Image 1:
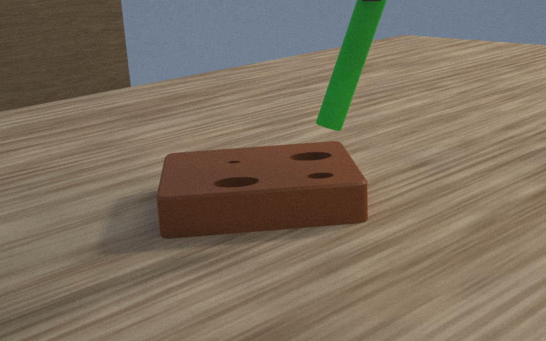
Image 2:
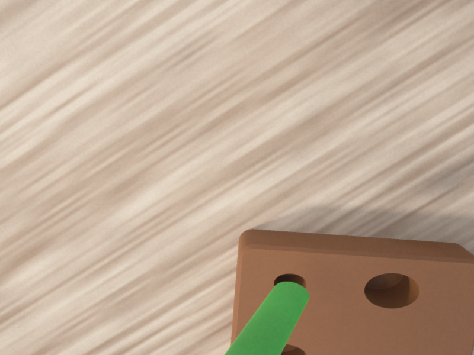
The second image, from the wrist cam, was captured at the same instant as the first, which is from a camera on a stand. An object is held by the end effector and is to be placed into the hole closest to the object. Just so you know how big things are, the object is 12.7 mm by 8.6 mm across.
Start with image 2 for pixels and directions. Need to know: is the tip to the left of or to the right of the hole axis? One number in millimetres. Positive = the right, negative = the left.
-0.6
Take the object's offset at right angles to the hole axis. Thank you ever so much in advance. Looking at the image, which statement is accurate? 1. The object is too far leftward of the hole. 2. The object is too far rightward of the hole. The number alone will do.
1
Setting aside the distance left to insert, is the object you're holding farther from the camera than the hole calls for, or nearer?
Nearer
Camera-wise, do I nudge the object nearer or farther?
farther
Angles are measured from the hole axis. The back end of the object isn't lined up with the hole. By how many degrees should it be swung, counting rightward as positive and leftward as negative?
+19°
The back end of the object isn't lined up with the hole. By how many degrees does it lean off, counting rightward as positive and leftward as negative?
-19°
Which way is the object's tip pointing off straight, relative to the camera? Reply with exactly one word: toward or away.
away
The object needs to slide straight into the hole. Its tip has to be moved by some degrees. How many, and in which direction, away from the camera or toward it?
8 degrees, toward the camera.
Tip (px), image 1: (328, 126)
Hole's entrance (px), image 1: (320, 175)
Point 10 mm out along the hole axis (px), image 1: (319, 156)
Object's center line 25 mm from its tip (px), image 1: (345, 75)
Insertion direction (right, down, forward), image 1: [0.05, 0.95, 0.30]
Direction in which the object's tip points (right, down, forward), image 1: [-0.30, 0.91, 0.28]
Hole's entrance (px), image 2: (290, 284)
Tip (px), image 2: (290, 293)
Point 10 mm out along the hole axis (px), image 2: (292, 295)
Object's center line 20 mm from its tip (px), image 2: (275, 319)
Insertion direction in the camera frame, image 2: [0.00, -0.20, 0.98]
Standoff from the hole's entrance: 26.5 mm
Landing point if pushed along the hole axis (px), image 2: (283, 263)
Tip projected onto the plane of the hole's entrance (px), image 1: (330, 180)
